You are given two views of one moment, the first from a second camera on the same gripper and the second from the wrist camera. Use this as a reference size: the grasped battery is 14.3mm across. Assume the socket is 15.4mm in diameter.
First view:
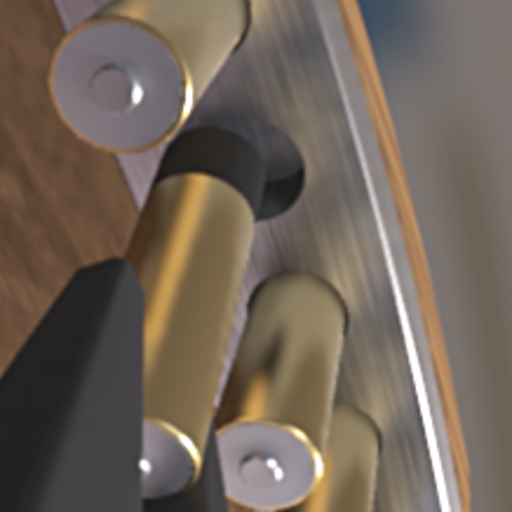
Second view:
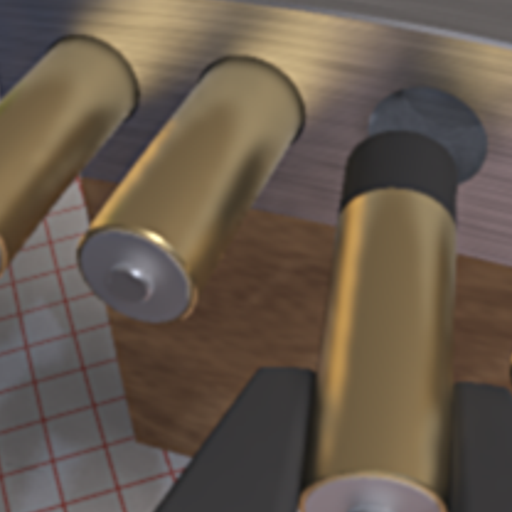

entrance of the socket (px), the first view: [249, 171]
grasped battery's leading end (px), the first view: [213, 169]
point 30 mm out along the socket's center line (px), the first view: [206, 273]
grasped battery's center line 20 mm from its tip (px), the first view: [185, 262]
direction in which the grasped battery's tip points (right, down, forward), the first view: [0.23, -0.75, 0.62]
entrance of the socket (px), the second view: [427, 139]
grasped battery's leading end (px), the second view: [401, 172]
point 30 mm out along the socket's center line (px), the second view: [361, 295]
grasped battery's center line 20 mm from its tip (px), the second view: [392, 284]
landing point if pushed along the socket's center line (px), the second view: [406, 160]
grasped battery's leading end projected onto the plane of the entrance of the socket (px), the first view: [217, 161]
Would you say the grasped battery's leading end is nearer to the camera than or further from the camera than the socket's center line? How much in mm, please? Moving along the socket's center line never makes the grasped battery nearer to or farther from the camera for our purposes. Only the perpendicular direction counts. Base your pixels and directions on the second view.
4 mm further
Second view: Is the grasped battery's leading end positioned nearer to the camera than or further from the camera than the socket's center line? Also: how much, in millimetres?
4 mm further
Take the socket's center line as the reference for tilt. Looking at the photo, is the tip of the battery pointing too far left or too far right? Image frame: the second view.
It's pointing too far left.
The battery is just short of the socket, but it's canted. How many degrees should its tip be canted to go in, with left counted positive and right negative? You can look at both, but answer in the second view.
-11.9°
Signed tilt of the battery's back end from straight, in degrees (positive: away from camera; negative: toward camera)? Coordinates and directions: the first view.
+10.5°
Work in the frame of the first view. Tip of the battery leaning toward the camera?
Yes
